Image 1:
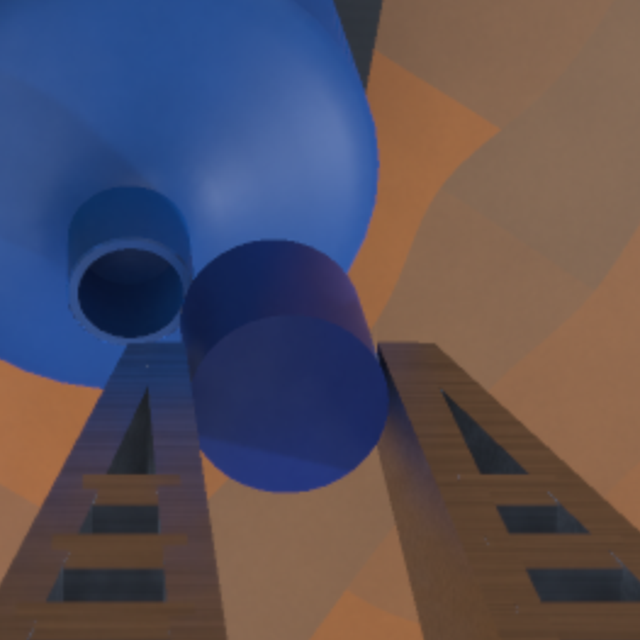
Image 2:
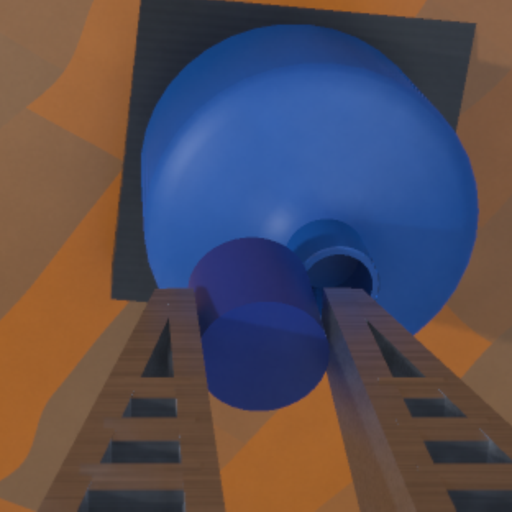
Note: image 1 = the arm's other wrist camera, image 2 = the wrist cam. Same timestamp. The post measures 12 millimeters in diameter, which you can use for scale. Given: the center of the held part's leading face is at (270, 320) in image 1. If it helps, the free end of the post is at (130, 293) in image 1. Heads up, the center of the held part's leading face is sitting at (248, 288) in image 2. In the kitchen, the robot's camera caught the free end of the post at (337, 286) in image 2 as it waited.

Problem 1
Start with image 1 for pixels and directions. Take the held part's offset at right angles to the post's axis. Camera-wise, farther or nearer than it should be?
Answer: Farther

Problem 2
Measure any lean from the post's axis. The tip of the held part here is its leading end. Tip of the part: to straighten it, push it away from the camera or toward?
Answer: Toward

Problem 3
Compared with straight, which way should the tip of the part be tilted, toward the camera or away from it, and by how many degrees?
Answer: Toward the camera, 7°
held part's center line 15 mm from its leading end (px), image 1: (288, 405)
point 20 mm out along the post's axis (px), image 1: (135, 430)
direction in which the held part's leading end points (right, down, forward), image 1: [0.01, -0.29, 0.96]
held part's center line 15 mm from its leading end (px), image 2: (262, 357)
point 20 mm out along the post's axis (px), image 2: (369, 362)
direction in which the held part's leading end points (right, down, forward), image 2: [-0.01, -0.39, 0.92]
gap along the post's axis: 2.7 mm
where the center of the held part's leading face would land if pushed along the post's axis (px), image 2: (246, 279)
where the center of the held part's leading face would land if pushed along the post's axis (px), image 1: (267, 304)

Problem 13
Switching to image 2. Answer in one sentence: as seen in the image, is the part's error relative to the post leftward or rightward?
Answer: Its error is leftward.

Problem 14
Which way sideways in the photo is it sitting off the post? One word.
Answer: left
